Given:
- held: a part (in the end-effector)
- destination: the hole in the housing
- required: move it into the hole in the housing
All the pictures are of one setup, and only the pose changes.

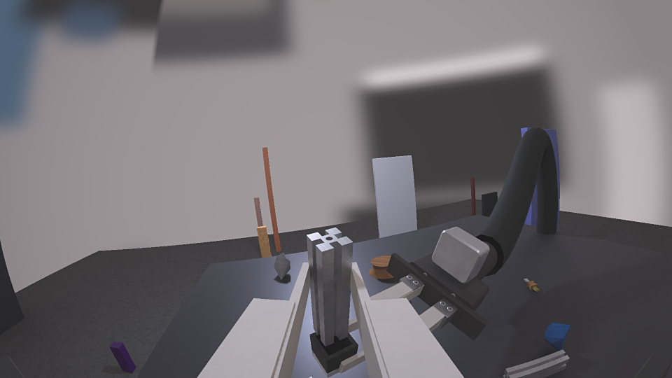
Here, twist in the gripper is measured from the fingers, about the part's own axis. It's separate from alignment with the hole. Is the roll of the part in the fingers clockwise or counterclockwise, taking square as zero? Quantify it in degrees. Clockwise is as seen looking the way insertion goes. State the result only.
Counterclockwise, 28°
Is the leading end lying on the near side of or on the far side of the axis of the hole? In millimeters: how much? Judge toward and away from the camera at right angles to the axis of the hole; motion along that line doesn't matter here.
Far side, 3.2 mm
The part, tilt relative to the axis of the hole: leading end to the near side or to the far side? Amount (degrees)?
Near side, 6°
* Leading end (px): [330, 333]
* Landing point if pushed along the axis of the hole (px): [330, 335]

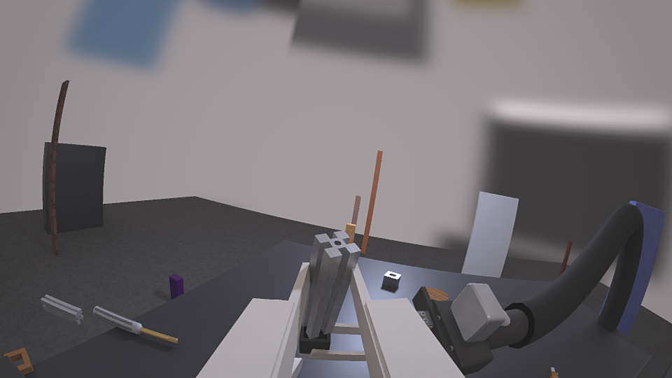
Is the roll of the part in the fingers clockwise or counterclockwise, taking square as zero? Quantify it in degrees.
Counterclockwise, 28°
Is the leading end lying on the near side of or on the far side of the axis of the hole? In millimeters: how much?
Near side, 11.2 mm
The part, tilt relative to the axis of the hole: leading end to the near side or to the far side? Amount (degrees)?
0°
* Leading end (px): [315, 326]
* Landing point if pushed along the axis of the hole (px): [314, 342]

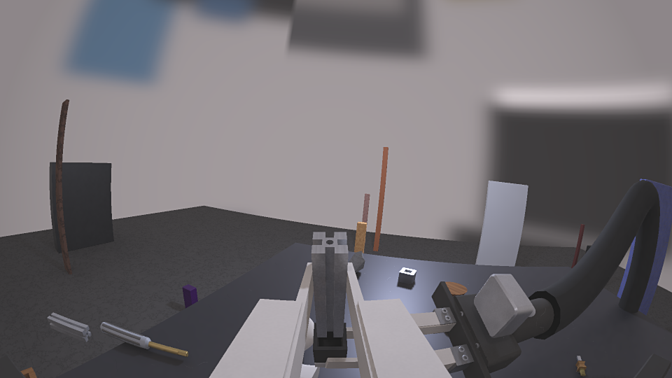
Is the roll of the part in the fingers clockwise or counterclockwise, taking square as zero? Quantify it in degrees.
0°
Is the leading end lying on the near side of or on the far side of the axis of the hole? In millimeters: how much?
0.0 mm
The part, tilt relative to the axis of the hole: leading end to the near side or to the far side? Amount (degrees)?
0°
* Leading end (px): [330, 327]
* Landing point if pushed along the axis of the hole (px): [330, 335]

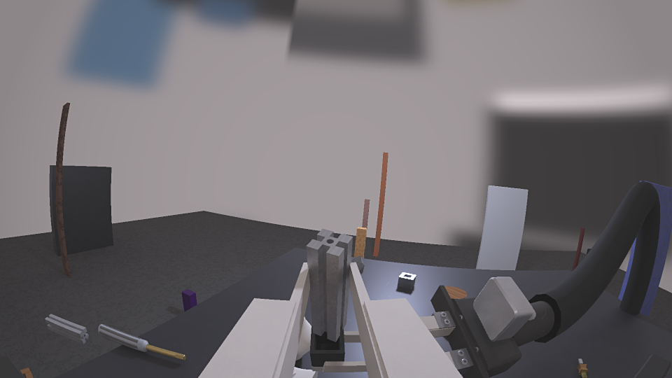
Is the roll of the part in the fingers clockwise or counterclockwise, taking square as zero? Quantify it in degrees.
Clockwise, 26°
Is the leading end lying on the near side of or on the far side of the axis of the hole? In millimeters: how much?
Far side, 1.4 mm
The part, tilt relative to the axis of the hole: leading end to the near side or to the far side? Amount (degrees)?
0°
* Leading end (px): [329, 328]
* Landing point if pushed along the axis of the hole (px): [329, 337]

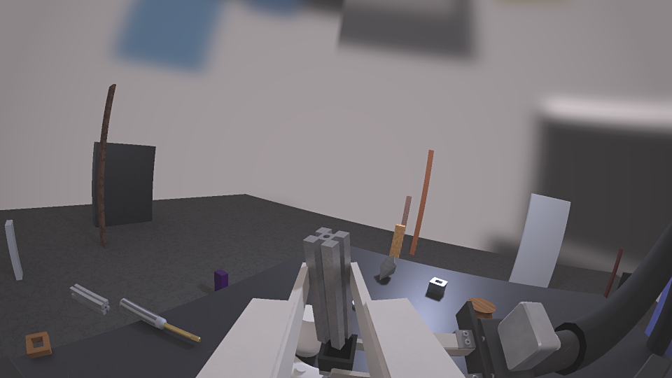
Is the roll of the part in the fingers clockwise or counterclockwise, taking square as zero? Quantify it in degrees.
Clockwise, 32°
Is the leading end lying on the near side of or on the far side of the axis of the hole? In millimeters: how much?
Far side, 1.4 mm
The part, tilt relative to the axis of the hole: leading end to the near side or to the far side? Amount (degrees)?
Near side, 11°
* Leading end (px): [335, 336]
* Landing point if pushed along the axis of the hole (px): [335, 344]

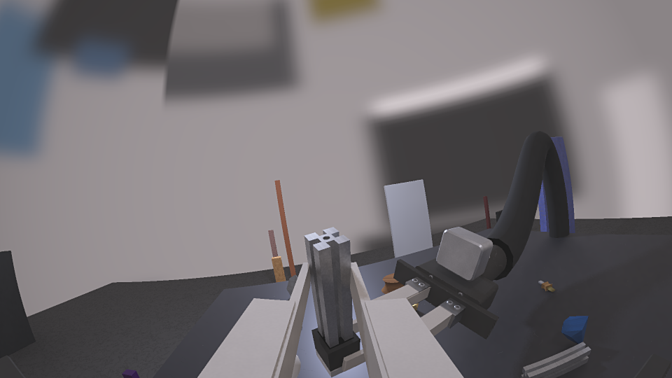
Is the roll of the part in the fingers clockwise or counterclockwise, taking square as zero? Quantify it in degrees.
Counterclockwise, 28°
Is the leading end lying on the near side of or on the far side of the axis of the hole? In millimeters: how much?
0.0 mm
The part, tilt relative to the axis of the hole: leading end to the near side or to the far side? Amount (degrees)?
0°
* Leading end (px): [335, 334]
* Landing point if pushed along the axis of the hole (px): [335, 334]

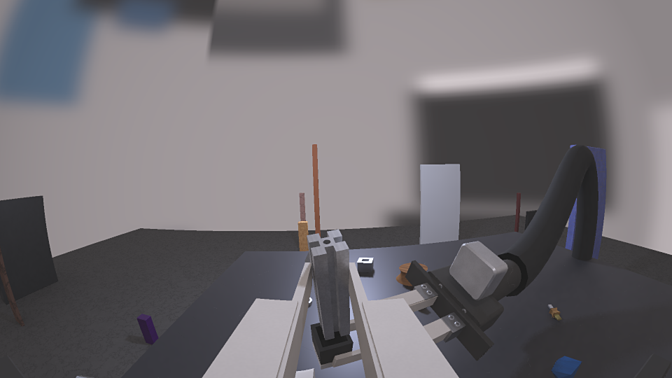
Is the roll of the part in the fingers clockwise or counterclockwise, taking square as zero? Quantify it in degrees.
Counterclockwise, 15°
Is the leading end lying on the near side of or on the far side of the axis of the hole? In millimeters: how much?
Far side, 0.6 mm
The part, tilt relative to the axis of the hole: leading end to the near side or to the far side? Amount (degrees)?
0°
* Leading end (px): [334, 327]
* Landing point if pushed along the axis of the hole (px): [334, 333]

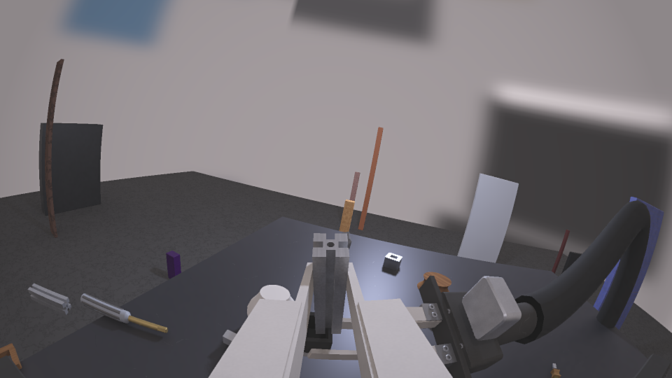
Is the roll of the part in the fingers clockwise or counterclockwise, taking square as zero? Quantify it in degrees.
Counterclockwise, 1°
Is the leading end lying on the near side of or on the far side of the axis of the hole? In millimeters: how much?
Far side, 2.6 mm
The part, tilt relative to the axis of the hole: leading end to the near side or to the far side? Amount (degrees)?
Near side, 2°
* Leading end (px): [328, 323]
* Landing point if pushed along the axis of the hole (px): [327, 324]
